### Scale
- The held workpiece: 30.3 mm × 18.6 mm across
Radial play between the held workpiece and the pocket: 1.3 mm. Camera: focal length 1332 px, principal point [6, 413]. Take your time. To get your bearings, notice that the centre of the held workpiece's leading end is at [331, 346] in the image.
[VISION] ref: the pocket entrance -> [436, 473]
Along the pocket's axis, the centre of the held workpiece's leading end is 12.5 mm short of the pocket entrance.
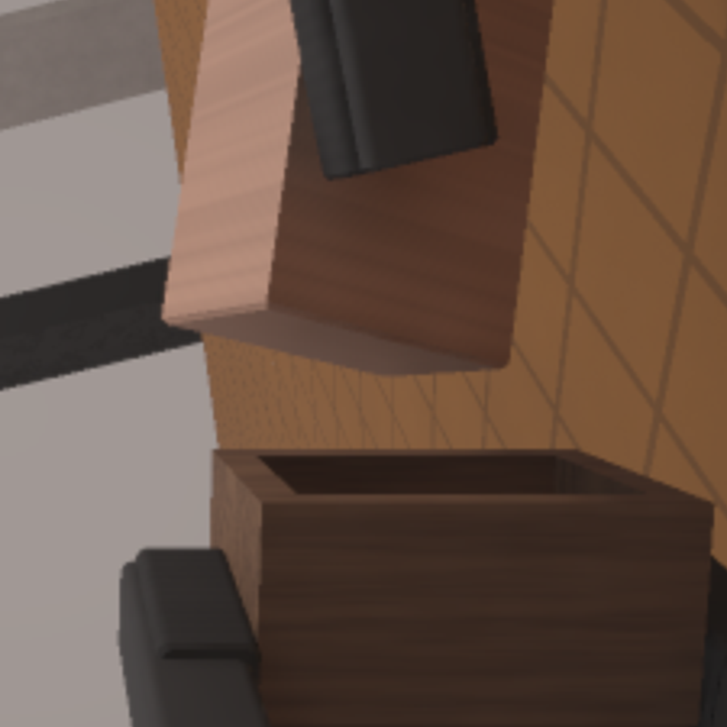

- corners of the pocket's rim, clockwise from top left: [254, 455], [555, 455], [648, 494], [296, 494]
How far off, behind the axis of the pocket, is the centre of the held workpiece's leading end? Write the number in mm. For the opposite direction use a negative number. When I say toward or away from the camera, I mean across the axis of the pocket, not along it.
2
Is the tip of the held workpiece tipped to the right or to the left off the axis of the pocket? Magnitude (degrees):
left, 5°
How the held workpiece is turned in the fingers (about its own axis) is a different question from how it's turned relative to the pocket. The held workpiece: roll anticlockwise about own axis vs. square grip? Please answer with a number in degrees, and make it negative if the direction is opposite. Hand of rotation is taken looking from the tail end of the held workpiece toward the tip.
23
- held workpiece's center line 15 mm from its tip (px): [350, 206]
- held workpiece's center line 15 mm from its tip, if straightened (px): [336, 200]
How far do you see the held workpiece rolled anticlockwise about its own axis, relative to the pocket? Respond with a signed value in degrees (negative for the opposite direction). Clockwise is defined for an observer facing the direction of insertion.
24
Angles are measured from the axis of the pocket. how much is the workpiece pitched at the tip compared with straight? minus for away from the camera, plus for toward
+15°
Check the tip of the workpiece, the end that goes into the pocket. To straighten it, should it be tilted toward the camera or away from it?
Away from it
